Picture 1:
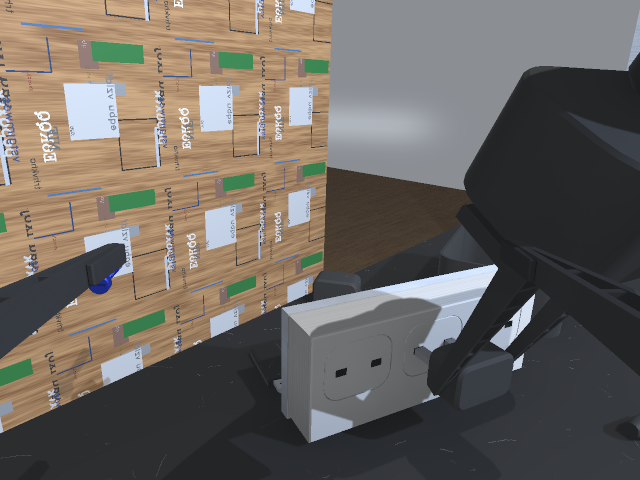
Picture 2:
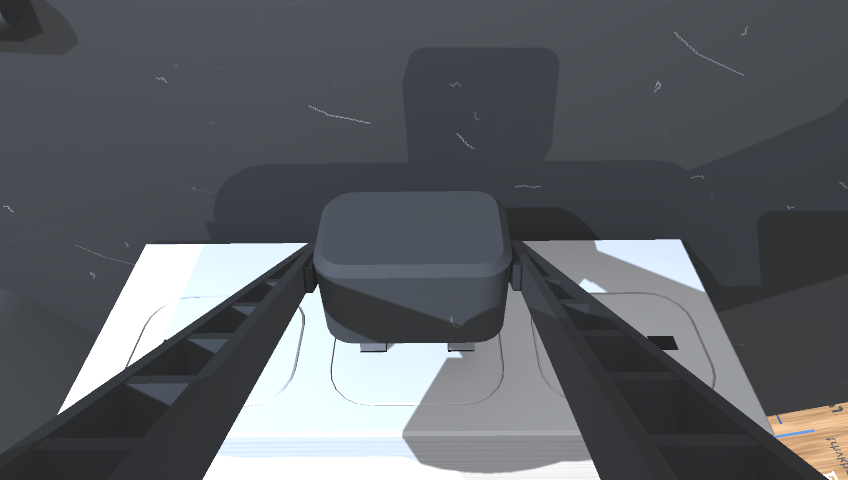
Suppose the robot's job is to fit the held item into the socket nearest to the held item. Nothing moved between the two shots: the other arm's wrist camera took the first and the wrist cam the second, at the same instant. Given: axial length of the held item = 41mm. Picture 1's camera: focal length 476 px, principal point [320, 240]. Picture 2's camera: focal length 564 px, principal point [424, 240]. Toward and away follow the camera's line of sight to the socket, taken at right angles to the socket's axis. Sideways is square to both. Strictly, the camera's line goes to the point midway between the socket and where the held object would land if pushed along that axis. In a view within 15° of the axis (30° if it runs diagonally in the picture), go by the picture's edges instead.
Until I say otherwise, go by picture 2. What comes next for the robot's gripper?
It's lined up and straight, so push it straight in.
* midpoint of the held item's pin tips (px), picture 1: [433, 345]
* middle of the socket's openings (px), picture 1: [433, 346]
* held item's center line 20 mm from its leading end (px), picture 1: [458, 363]
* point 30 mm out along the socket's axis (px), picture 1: [471, 373]
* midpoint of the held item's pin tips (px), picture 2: [417, 345]
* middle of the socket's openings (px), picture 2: [417, 344]
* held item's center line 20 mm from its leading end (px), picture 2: [415, 292]
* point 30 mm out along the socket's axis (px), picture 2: [414, 261]
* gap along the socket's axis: 0.2 mm
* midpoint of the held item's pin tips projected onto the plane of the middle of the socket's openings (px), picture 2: [417, 345]
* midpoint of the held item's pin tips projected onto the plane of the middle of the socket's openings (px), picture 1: [433, 345]

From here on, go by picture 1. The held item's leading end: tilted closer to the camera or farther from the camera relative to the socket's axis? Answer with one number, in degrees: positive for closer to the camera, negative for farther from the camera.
0.0

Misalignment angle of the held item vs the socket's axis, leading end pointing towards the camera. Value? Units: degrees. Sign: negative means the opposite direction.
0.0
